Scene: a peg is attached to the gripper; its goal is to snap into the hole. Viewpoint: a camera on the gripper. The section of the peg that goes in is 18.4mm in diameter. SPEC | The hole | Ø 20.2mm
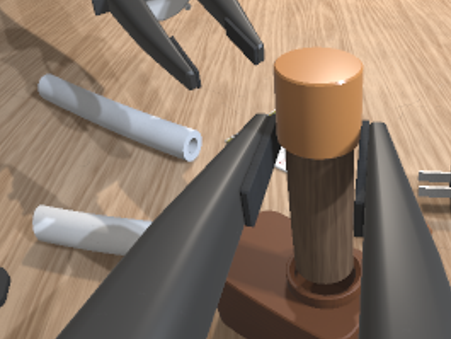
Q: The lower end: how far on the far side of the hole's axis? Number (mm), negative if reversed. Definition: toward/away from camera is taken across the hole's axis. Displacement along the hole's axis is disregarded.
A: -3.0

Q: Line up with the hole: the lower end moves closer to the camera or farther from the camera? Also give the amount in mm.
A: 3.0 mm farther

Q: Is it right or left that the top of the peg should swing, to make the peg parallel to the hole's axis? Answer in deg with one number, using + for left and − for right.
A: 0

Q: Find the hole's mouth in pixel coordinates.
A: (325, 269)

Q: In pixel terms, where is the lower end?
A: (324, 265)

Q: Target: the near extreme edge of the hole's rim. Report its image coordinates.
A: (326, 292)

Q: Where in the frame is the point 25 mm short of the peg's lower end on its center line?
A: (321, 212)

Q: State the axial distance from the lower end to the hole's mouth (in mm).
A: 5.5

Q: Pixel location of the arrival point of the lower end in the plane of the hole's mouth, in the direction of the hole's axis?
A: (325, 276)

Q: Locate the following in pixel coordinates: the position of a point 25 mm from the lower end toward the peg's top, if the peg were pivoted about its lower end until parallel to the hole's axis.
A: (321, 212)
